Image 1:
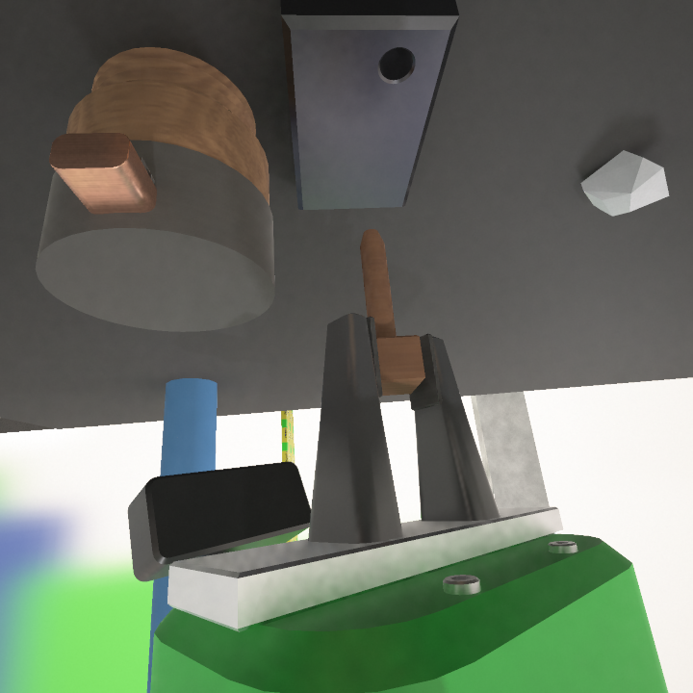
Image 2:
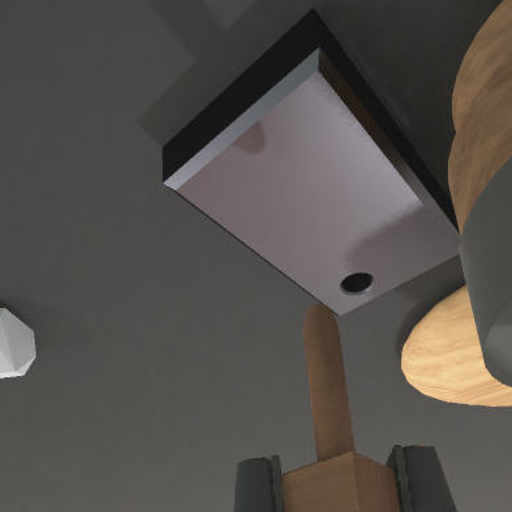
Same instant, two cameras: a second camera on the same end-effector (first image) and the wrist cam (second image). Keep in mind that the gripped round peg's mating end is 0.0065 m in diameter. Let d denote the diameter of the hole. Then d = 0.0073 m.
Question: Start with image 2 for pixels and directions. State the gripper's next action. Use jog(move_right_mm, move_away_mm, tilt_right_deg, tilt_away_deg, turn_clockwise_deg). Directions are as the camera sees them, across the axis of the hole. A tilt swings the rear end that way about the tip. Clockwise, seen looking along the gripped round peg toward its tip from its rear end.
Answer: jog(8.7, 26.8, 0, 0, 0)
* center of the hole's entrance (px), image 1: [396, 66]
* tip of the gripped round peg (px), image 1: [370, 233]
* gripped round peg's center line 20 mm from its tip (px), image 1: [378, 301]
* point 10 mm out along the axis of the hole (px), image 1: [402, 99]
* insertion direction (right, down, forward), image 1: [-0.08, -0.94, 0.33]
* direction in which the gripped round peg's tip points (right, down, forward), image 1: [-0.08, -0.94, 0.33]
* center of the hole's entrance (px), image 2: [357, 284]
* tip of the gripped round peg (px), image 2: [318, 310]
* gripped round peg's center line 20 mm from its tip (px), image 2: [330, 407]
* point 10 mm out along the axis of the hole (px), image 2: [362, 319]
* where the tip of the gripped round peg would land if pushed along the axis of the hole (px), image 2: [305, 208]
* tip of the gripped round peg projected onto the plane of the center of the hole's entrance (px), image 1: [362, 161]
